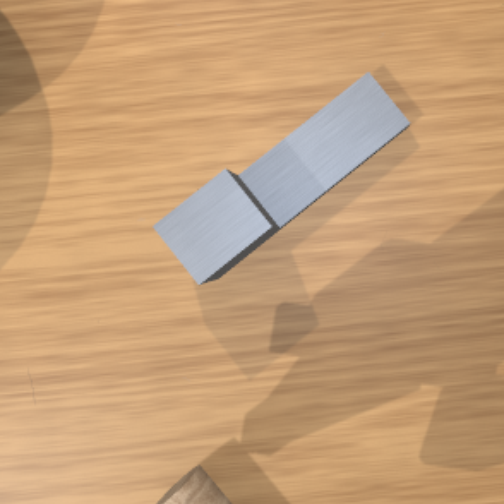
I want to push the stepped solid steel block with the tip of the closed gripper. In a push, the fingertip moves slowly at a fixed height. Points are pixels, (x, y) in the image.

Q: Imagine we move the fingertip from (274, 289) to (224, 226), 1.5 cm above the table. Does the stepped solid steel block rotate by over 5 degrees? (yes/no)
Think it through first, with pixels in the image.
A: In the image, it goes mostly up.
The center of mass is at (258, 200).
The push's line passes left of the center of mass.
Pushing up, left of the center of mass, turns it clockwise.
Answer: yes
